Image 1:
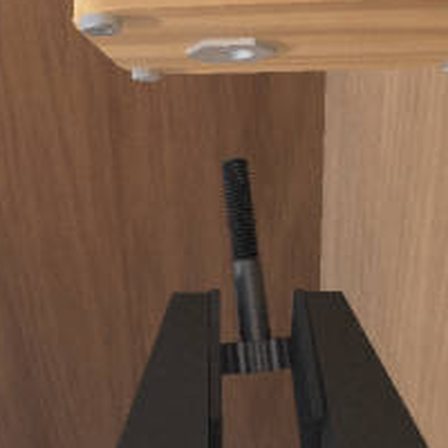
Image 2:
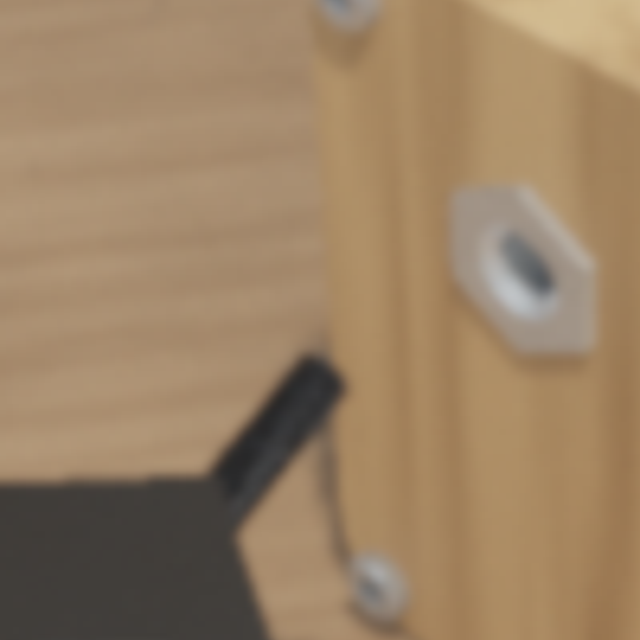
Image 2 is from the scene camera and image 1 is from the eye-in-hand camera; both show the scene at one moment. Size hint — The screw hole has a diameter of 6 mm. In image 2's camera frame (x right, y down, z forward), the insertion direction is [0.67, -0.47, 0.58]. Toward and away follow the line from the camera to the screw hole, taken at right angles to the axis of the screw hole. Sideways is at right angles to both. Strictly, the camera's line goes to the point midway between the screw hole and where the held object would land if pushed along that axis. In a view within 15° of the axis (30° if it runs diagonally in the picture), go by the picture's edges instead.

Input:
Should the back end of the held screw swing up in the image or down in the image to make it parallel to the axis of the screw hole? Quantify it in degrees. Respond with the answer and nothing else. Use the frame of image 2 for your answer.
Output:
13 deg up
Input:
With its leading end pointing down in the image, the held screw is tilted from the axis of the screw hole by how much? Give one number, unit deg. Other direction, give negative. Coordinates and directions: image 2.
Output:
-13
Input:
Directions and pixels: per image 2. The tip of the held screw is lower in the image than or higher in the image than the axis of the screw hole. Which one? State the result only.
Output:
Higher
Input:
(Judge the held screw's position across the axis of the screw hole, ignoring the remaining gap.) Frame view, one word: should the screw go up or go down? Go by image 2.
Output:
down
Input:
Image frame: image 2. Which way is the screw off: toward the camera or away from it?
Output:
Away from the camera, 2.0 mm.
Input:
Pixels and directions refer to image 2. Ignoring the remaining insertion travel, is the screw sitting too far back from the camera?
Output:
Yes.
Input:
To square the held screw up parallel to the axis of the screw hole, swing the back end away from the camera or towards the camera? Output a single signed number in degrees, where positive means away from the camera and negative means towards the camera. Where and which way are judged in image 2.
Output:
3
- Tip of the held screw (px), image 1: (234, 161)
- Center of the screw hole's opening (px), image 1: (230, 54)
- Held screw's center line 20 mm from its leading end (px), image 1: (249, 282)
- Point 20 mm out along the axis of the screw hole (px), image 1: (233, 168)
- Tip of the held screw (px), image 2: (323, 375)
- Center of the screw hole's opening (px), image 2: (518, 273)
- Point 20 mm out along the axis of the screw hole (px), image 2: (341, 401)
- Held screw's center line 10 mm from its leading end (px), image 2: (253, 462)
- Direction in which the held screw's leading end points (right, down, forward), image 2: [0.49, -0.63, 0.60]
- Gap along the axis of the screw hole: 18.8 mm
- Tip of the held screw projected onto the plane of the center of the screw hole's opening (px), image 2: (489, 257)
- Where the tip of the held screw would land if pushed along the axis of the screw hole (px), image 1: (231, 58)
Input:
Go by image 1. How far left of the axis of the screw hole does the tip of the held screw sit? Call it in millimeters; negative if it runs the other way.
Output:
-0.2
